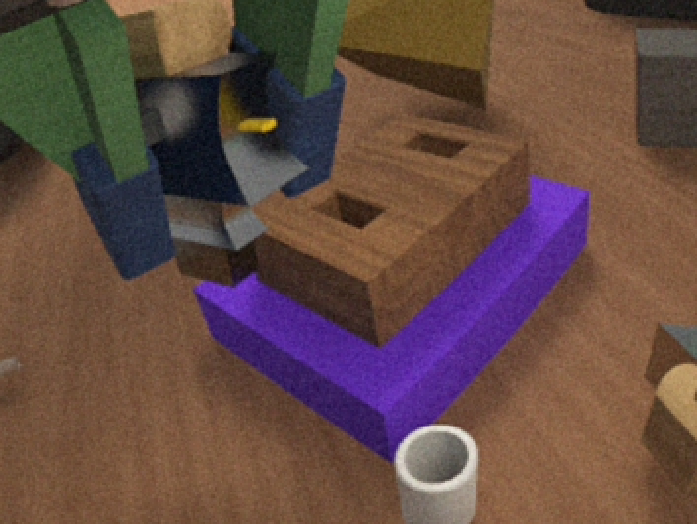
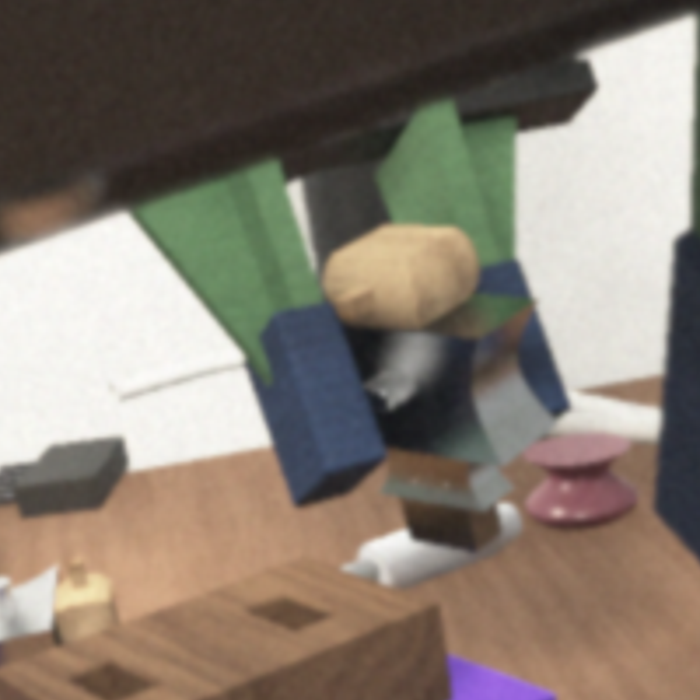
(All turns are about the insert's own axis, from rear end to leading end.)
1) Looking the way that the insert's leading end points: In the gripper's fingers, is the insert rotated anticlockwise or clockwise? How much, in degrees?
anticlockwise, 24°
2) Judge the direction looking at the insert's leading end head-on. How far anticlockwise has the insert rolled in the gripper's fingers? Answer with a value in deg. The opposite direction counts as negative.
-24
